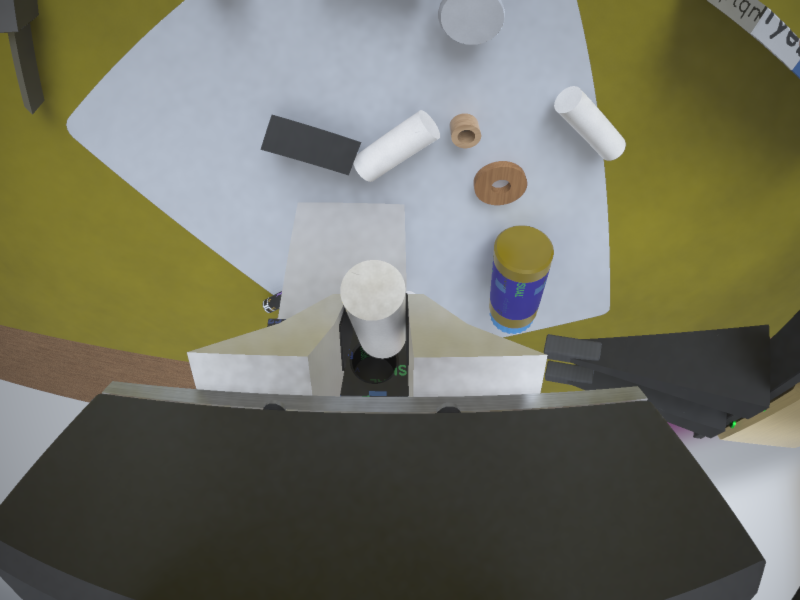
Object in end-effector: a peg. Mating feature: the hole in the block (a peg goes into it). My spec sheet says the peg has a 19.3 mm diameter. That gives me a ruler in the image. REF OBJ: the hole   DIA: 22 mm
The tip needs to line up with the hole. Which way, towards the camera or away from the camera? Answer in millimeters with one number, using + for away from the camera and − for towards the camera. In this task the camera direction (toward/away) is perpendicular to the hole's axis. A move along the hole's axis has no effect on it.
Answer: 3
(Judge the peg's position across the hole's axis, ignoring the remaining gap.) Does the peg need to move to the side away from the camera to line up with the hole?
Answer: Yes
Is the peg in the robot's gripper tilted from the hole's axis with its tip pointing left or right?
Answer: Right
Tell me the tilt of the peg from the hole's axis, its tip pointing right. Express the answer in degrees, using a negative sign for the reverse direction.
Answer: 5
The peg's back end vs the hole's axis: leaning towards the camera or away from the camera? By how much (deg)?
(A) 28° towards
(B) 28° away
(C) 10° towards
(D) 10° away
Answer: C
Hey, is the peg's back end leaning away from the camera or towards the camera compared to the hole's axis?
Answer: Towards
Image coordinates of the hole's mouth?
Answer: (374, 360)
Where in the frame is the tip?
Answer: (382, 335)
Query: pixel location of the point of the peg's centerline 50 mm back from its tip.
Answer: (372, 290)
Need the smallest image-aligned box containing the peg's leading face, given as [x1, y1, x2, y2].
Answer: [359, 313, 405, 358]
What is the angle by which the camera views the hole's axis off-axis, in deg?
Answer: 22°
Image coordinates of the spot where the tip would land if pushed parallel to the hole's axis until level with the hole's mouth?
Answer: (380, 366)
